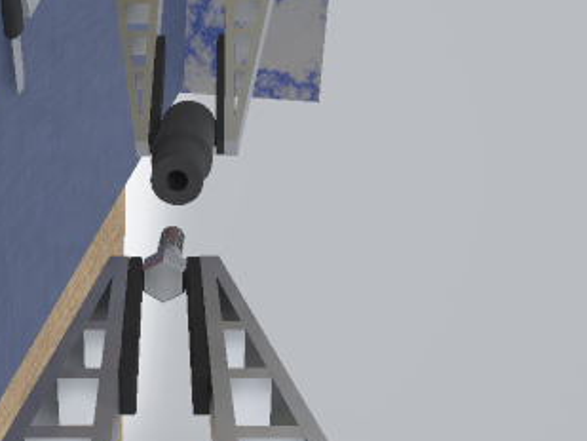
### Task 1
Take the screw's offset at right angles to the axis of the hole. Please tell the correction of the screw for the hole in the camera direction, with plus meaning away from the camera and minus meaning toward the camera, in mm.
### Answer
-1.0 mm
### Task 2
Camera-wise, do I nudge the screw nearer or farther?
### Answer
nearer
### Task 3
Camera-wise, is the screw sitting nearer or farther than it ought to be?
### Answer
farther
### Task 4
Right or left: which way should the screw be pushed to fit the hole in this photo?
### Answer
It should be pushed to the left.
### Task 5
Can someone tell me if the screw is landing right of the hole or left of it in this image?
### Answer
It's landing right of it.
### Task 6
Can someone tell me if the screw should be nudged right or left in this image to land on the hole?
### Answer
It should be nudged left.
